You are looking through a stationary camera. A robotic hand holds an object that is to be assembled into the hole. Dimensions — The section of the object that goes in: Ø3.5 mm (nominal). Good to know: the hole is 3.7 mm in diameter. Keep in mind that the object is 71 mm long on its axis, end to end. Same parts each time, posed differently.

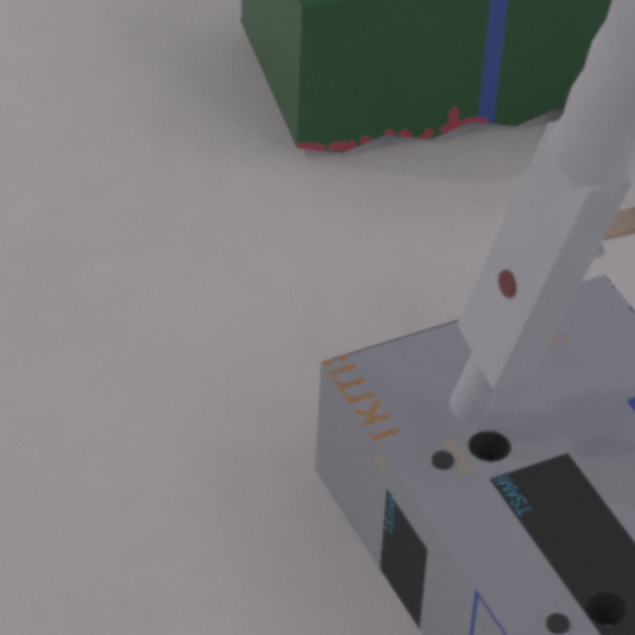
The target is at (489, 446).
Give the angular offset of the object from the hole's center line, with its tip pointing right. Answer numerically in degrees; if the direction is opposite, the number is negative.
-12
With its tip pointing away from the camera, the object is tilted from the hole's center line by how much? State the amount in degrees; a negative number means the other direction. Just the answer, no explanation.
8
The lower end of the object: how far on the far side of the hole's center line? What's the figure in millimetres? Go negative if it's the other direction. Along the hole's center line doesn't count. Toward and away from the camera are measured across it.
1.2
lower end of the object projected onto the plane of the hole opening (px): (465, 433)

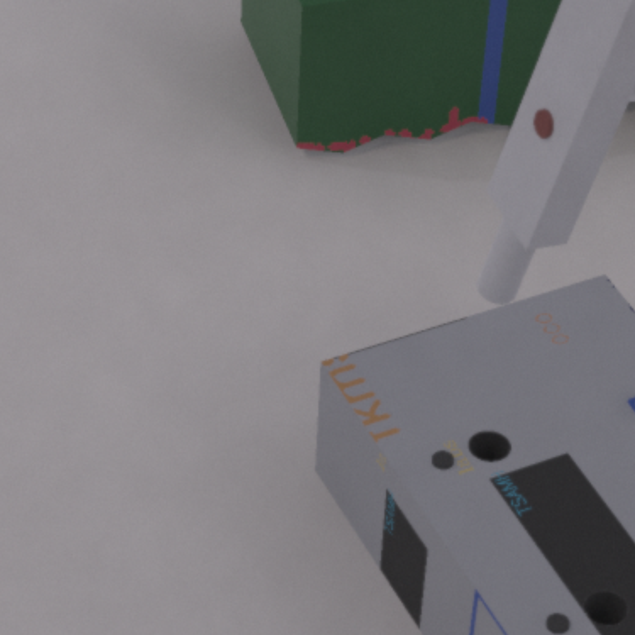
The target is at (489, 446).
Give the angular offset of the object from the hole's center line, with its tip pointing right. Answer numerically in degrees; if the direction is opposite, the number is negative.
-12
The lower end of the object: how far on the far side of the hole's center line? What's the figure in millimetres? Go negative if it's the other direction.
0.7
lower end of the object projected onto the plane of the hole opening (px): (478, 439)

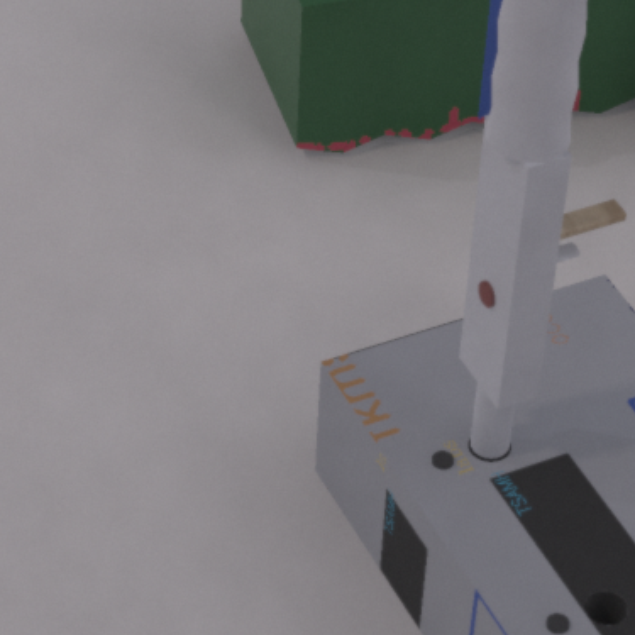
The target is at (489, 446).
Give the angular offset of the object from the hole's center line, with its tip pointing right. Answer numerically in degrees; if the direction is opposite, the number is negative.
0
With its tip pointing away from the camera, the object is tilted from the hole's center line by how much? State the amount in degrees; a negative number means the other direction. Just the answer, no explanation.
0
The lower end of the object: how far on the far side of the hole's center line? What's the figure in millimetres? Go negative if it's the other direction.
0.0
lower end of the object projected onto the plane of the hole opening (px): (489, 446)

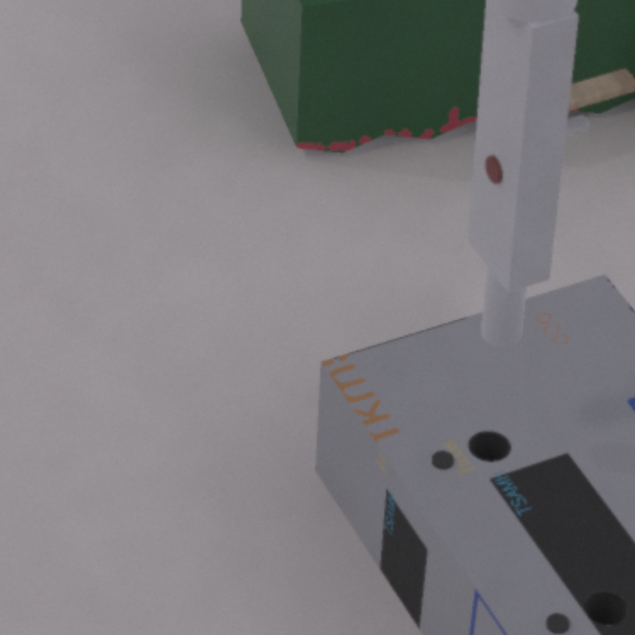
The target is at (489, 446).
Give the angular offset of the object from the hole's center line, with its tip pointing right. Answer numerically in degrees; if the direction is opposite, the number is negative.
1
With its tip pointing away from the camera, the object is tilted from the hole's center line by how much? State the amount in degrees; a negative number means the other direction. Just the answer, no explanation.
0
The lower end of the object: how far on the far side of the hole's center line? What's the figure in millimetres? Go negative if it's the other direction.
1.3
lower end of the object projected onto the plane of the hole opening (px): (489, 435)

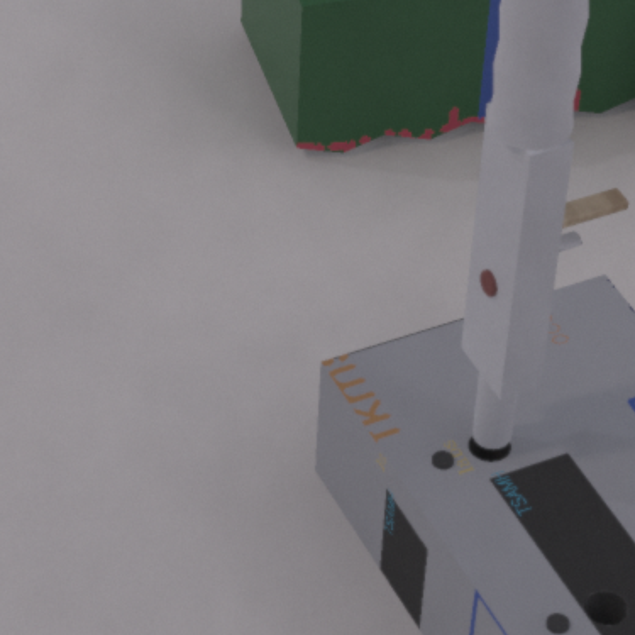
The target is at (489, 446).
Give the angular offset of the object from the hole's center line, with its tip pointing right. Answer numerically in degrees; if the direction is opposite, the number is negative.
0
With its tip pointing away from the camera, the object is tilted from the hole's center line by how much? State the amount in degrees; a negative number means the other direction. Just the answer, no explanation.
0
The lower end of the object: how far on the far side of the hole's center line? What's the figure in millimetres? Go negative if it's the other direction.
0.0
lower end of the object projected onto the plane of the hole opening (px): (490, 446)

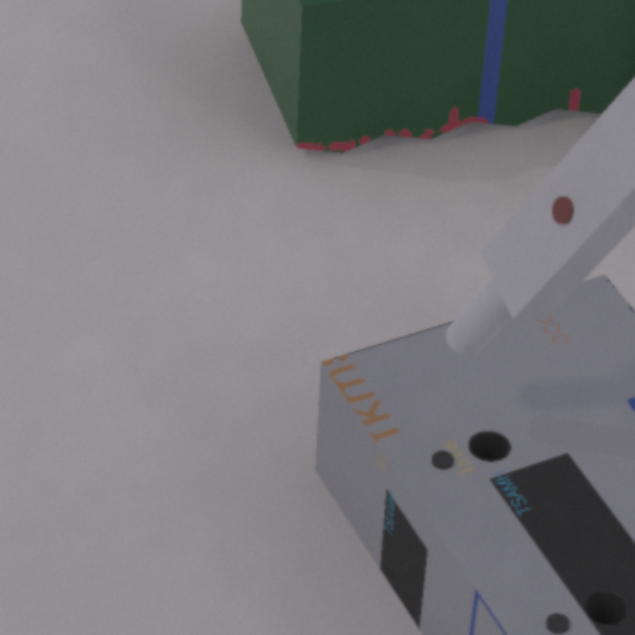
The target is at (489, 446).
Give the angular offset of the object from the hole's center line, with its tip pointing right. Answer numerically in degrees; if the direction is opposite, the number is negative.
-27
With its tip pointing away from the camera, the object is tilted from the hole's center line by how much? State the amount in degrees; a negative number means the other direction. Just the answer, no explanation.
2
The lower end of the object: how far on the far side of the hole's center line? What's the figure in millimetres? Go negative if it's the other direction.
3.6
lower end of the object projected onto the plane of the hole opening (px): (454, 413)

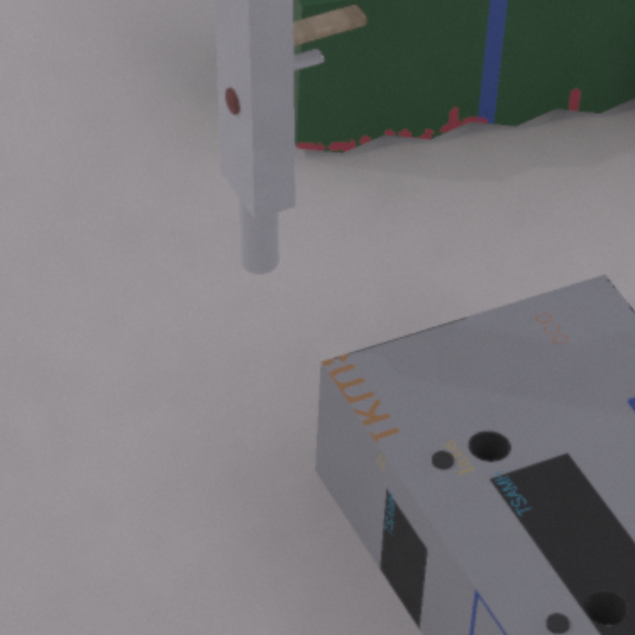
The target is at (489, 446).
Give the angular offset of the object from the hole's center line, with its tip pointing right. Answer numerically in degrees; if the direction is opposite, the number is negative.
2
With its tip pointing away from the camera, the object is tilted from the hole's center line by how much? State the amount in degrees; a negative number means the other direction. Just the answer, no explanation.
0
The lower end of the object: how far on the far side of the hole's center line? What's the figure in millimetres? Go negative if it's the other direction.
14.0
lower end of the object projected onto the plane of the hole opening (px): (258, 321)

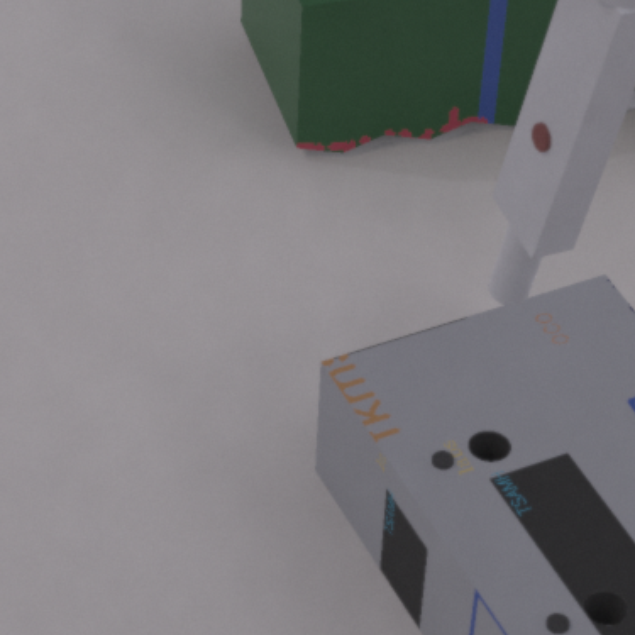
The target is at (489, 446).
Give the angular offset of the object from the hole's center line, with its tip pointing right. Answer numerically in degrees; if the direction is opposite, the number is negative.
-9
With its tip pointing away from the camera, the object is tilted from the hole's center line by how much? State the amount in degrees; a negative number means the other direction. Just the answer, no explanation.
5
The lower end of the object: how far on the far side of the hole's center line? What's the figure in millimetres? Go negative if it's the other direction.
0.1
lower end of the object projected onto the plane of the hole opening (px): (488, 445)
